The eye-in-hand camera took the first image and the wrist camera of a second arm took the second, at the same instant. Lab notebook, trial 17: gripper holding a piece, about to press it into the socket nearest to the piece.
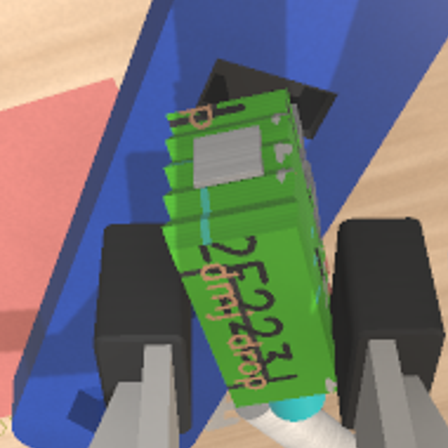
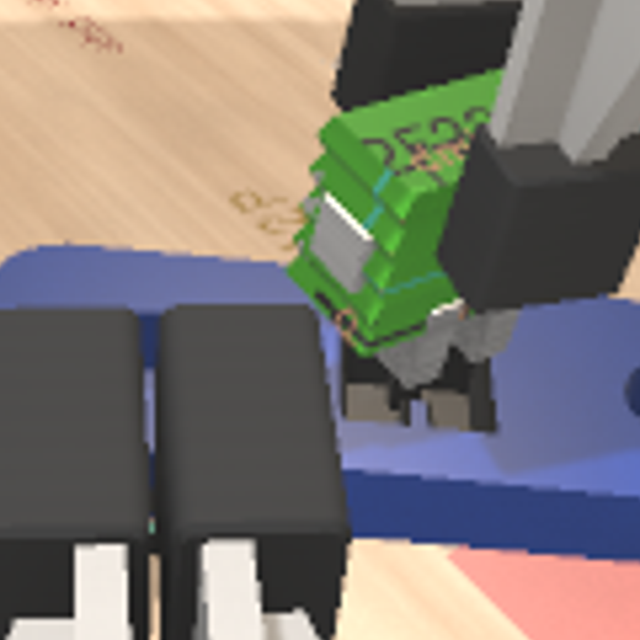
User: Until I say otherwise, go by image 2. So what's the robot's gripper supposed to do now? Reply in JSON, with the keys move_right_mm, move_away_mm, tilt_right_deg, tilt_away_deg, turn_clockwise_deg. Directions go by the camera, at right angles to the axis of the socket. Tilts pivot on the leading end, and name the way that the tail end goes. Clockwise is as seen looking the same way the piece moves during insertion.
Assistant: {"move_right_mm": 1.0, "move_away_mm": 2.2, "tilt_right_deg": -5, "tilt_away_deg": 4, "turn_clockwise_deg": 36}
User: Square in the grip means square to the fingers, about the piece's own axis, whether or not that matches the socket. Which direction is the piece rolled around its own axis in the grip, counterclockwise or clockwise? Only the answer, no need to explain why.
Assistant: Counterclockwise
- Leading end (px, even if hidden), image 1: [252, 155]
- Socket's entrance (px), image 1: [252, 129]
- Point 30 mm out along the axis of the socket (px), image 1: [286, 268]
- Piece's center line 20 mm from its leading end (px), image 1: [258, 254]
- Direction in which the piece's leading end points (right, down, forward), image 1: [-0.03, -0.77, 0.64]
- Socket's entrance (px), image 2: [416, 375]
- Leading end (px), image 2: [417, 330]
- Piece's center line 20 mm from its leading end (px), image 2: [457, 206]
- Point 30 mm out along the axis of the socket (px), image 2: [456, 177]
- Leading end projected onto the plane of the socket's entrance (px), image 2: [406, 384]
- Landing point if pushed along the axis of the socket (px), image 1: [244, 119]
